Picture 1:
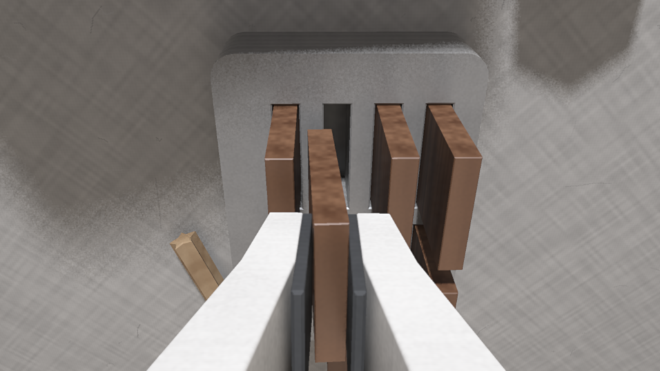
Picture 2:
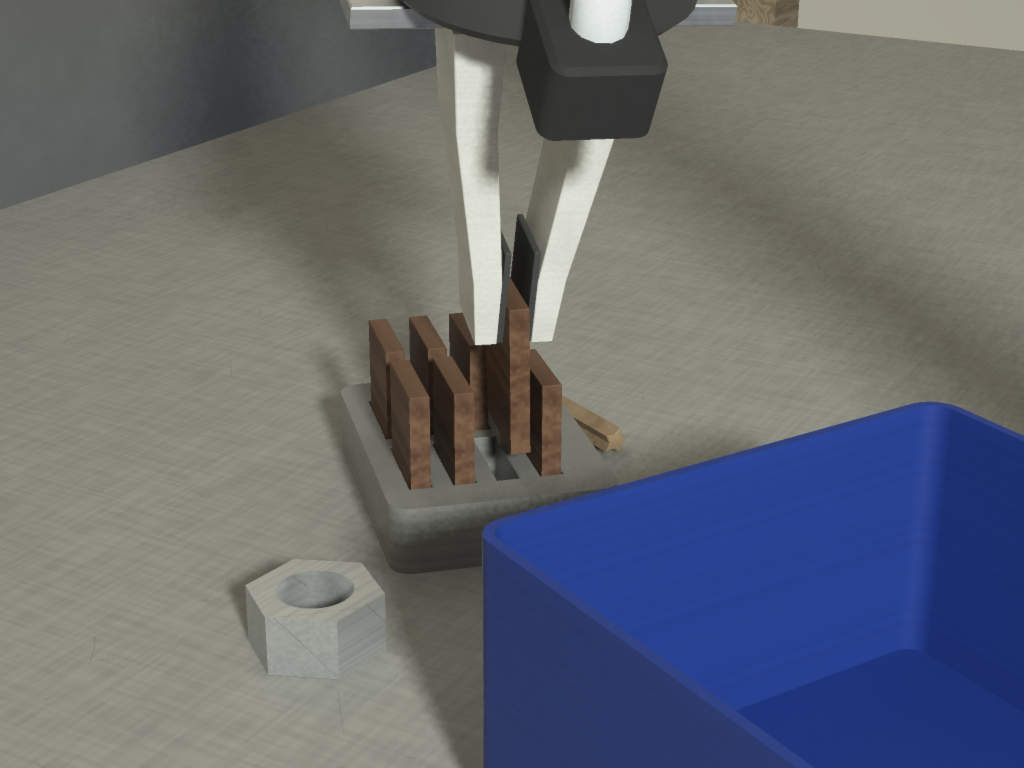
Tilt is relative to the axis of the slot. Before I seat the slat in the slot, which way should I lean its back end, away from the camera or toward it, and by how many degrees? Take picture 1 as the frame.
Away from the camera, by 5.1 degrees.

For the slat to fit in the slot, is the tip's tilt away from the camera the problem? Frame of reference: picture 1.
Yes

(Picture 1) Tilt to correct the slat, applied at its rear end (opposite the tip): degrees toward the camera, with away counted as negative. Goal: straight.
-5.1°

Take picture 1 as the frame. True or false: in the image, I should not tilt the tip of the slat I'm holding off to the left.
True

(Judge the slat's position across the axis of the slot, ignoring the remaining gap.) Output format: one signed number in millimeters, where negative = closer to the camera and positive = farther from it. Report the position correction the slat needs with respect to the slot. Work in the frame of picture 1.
-3.2

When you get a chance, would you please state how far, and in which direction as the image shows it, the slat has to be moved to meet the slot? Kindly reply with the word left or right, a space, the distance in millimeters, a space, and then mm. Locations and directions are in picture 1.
right 4.7 mm
